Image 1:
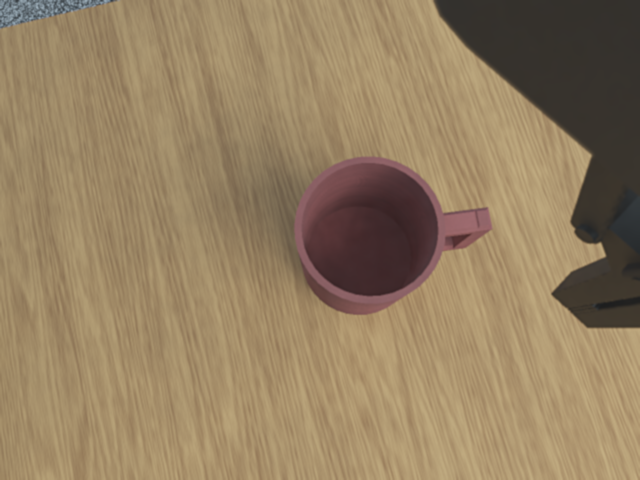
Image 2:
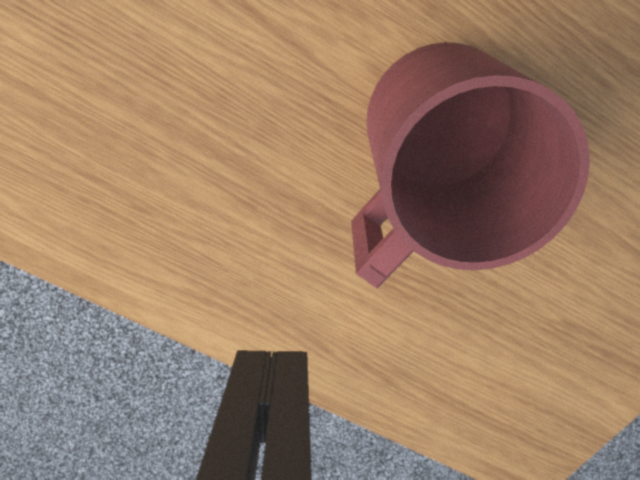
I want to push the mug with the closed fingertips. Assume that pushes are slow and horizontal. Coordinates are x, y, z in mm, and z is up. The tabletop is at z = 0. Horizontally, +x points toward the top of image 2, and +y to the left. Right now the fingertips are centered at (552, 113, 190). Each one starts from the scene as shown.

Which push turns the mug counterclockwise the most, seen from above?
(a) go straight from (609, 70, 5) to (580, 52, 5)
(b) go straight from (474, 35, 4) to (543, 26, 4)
(b)
